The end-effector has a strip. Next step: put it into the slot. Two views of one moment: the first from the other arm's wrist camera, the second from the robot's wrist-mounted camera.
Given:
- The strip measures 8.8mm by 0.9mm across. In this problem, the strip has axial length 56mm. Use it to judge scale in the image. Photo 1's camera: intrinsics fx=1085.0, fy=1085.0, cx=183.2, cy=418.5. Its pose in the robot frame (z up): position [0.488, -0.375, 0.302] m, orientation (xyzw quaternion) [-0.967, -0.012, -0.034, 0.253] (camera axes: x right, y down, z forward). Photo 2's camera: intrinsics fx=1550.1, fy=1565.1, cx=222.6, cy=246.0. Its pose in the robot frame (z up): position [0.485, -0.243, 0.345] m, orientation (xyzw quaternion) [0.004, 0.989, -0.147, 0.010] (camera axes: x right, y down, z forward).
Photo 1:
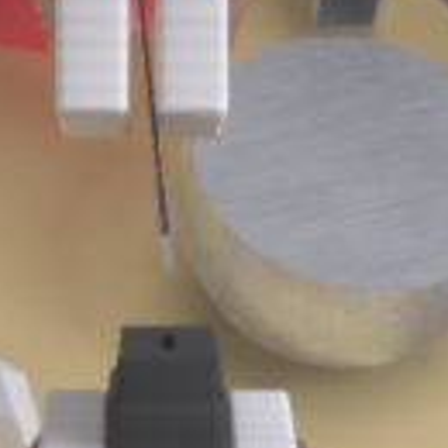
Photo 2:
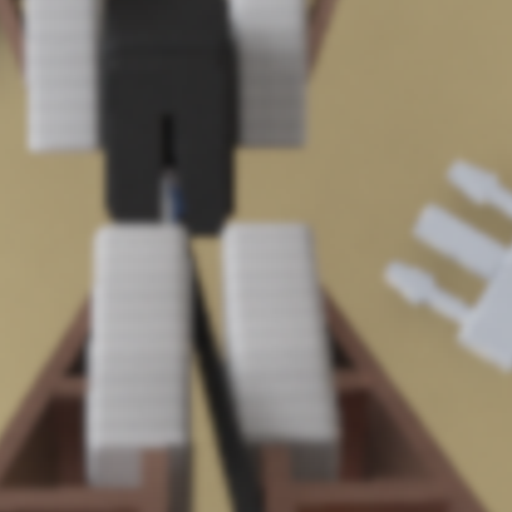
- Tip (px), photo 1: (168, 265)
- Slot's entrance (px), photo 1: (167, 341)
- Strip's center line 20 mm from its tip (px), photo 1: (150, 96)
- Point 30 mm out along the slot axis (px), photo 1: (169, 89)
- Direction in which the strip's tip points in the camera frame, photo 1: [0.10, 0.96, 0.27]
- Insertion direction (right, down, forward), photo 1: [-0.01, 0.96, 0.28]
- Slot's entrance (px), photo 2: (169, 156)
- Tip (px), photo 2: (169, 208)
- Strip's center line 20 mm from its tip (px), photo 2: (194, 307)
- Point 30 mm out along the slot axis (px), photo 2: (170, 294)
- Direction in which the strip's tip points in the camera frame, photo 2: [-0.15, -0.47, 0.87]
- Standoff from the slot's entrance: 9.3 mm
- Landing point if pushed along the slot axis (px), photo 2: (168, 169)
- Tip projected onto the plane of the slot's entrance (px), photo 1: (167, 338)

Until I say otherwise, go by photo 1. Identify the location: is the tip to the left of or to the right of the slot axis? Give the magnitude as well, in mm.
0.0 mm

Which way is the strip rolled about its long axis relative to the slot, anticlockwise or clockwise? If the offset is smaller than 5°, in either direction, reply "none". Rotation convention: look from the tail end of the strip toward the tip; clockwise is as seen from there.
none

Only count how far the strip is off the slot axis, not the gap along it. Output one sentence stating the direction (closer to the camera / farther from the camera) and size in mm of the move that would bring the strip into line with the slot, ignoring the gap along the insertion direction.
Move it 1.6 mm closer to the camera.

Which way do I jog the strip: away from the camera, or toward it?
toward

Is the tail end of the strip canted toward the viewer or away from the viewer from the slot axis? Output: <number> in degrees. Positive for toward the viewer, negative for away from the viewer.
-1

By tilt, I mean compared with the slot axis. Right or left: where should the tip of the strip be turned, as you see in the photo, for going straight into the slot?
left

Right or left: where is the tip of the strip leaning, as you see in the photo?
right

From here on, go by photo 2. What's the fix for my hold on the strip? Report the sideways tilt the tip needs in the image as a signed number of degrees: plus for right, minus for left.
6°
